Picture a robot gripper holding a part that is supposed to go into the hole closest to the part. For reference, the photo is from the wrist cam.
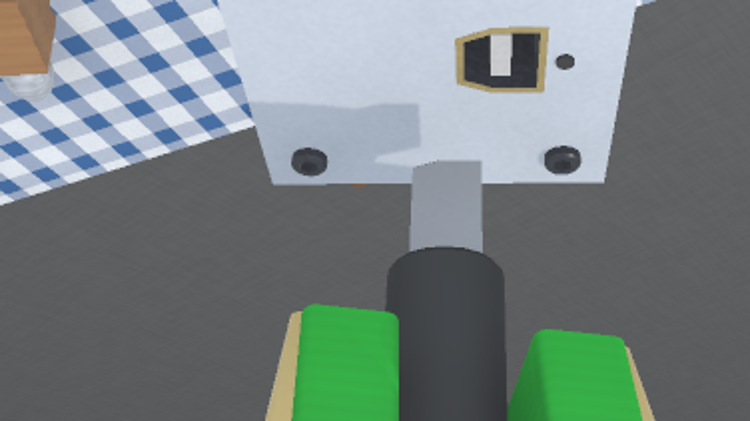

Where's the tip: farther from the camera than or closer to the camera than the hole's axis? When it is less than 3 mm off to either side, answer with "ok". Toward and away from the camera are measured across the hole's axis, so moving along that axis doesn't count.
Farther

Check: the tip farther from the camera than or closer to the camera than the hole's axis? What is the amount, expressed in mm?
Farther, 8.5 mm

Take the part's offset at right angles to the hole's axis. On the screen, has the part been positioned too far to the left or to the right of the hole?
It has been positioned too far to the left.

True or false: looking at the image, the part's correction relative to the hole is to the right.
True
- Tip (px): (447, 180)
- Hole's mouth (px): (501, 61)
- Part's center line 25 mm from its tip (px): (443, 396)
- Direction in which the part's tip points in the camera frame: [0.03, -0.84, 0.54]
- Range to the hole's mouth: 10.9 cm
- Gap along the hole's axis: 9.5 mm
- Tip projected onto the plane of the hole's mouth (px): (448, 112)
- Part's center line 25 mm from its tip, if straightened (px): (443, 396)
